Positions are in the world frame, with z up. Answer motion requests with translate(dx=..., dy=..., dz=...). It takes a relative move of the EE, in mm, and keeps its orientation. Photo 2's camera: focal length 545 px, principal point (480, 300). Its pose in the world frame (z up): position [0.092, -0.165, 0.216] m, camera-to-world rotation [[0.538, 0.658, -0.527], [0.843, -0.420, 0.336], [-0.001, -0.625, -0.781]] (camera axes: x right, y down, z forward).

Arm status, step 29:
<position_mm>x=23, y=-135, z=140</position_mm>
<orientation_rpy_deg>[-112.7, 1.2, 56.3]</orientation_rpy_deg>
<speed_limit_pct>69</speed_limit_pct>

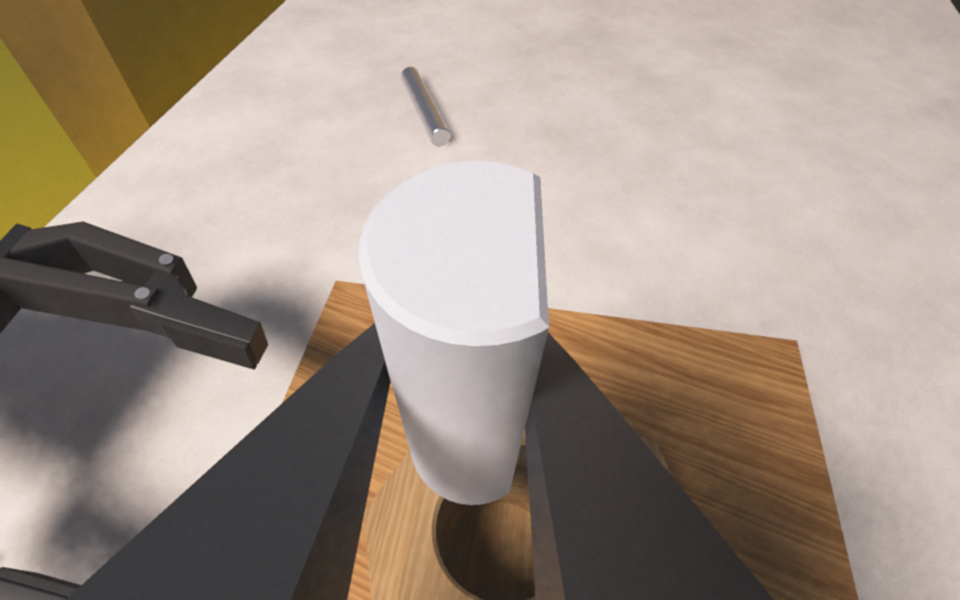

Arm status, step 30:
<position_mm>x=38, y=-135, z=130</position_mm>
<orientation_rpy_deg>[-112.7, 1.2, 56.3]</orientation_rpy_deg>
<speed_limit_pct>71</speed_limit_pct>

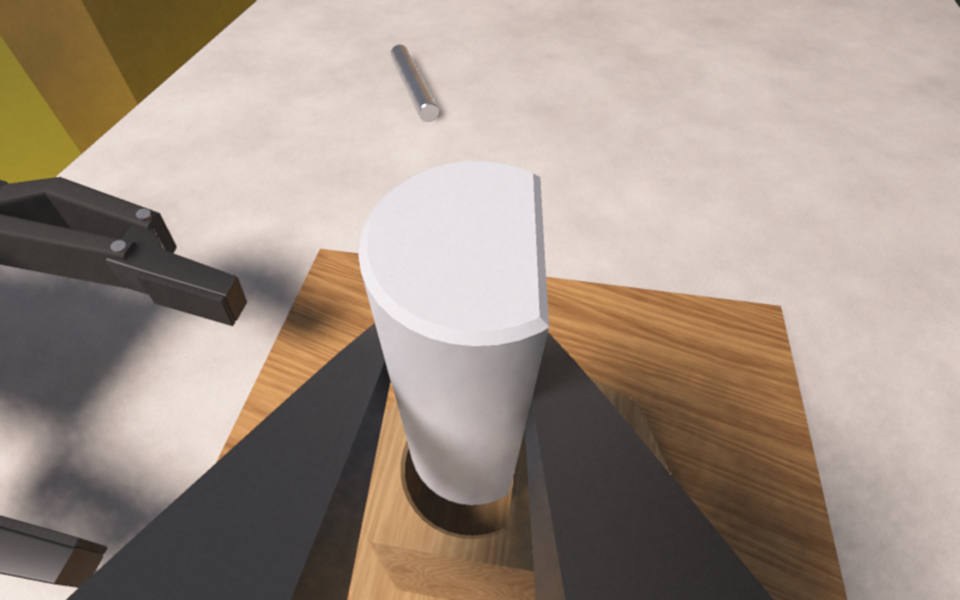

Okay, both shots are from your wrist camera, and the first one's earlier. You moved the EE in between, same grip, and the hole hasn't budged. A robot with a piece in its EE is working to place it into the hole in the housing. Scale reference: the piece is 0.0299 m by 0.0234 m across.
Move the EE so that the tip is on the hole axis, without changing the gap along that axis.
translate(dx=2, dy=-1, dz=0)
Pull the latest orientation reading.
[-112.7, 1.2, 56.3]
